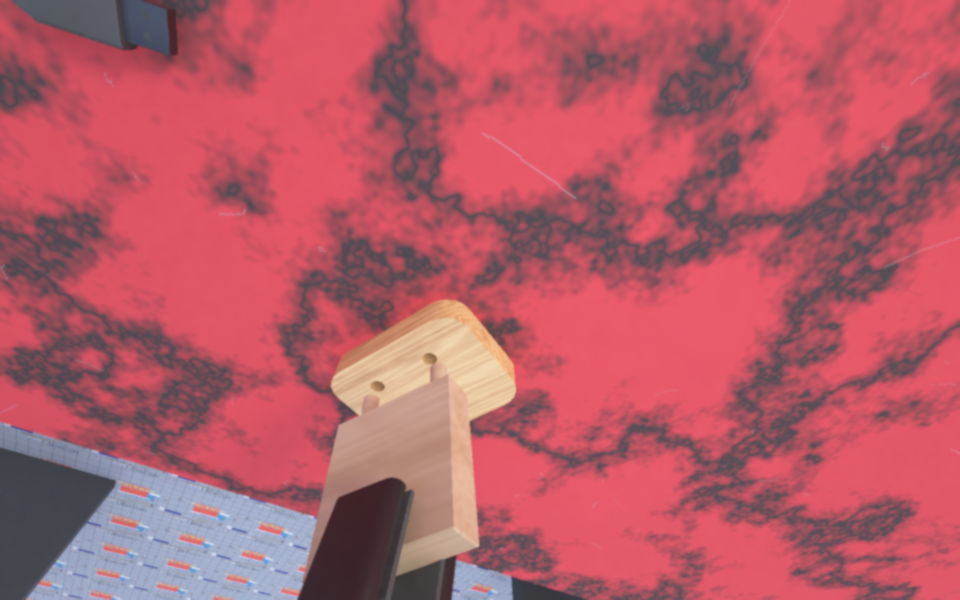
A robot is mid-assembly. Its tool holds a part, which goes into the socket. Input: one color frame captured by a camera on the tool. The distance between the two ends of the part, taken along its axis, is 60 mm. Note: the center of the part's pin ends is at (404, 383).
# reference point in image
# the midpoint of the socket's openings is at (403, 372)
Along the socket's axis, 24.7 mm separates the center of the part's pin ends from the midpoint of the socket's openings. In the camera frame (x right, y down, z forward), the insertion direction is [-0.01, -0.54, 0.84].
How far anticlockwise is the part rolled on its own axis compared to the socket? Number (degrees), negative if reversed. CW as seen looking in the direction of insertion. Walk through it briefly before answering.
Across its tip, its midline runs from (365, 402) to (445, 364)
Matched to the socket, that would run from (367, 404) to (443, 362)
So it's rolled about 4° clockwise
Answer: -4

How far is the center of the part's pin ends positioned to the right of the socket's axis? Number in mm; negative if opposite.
1.4

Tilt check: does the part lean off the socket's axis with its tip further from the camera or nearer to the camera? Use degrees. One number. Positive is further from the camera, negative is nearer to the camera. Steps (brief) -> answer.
Tip at (404, 383)
30 mm back along its center line: (398, 456)
If it were straight, that would be at (390, 454)
The difference has a component of 1.1 px further from the camera
At about 2.08 px/mm, that's 1.1 / 2.08 = 0.5 mm
Its rear end leans asin(0.5 / 30) = 1° that way, so its tip points nearer to the camera
Answer: -1

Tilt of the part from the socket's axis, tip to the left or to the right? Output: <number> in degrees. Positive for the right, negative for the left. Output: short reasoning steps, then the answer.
Tip at (404, 383)
30 mm back along its center line: (398, 456)
If it were straight, that would be at (390, 454)
The difference has a component of 8.6 px to the right
At about 3.32 px/mm, that's 8.6 / 3.32 = 2.6 mm
Its rear end leans asin(2.6 / 30) = 5° that way, so its tip points to the left
Answer: -5

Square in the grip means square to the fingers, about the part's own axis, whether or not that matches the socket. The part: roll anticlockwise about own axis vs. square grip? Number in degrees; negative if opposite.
-4

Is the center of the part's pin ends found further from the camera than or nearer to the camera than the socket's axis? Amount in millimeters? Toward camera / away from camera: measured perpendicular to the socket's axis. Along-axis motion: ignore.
18.7 mm nearer

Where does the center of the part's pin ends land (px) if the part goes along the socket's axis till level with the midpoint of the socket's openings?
(413, 341)

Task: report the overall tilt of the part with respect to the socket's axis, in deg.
5
